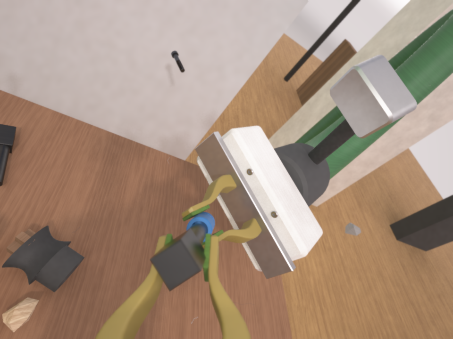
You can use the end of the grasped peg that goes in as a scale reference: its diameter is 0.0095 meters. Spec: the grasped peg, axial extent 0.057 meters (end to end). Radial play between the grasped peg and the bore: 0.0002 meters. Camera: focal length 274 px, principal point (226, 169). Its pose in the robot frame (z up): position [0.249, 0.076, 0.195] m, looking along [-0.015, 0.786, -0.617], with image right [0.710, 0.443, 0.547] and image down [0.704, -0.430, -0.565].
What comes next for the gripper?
It's lined up and straight, so guide it straight in.

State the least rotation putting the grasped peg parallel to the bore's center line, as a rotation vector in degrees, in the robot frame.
[0, 0, 0]

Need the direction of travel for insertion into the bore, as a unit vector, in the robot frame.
[0.03, 0.78, -0.63]

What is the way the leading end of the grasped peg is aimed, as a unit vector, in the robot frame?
[0.03, 0.78, -0.63]
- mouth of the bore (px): (199, 229)
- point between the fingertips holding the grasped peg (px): (190, 240)
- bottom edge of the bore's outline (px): (199, 238)
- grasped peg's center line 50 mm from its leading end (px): (179, 259)
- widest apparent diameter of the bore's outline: 18 px
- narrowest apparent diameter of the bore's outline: 18 px
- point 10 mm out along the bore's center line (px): (196, 233)
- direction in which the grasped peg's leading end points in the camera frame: [0.02, 0.04, 1.00]
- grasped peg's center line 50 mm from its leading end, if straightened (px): (179, 259)
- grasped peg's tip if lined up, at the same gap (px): (197, 232)
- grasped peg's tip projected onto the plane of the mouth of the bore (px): (199, 230)
